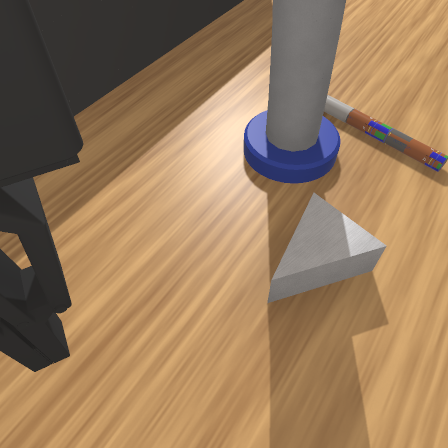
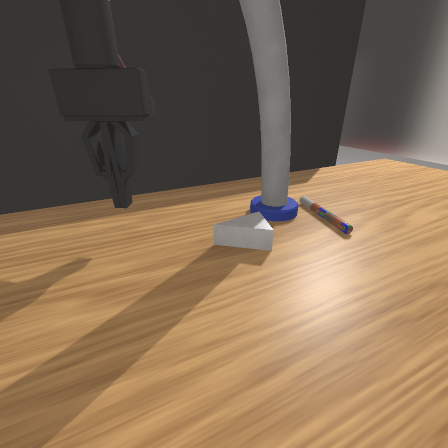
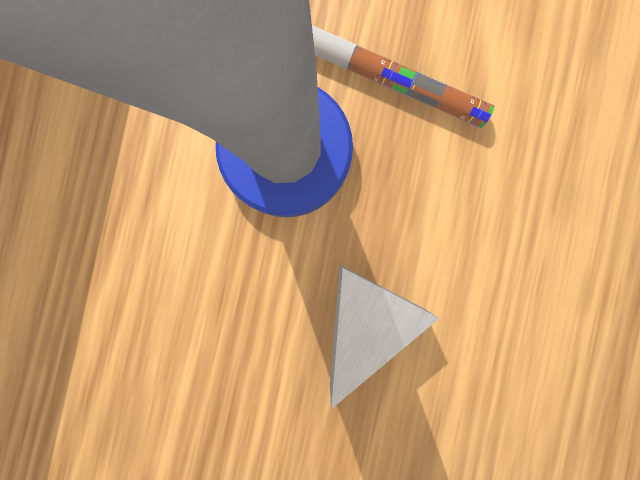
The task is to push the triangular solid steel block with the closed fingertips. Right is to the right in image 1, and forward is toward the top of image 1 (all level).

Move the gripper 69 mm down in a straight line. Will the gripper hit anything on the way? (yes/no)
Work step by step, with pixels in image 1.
Path of the gripper's tip: [48, 345] to [87, 382]
Height above the table: 57 mm to -12 mm
After 57 mm, a finger hits the table at [86, 393].
Answer: yes
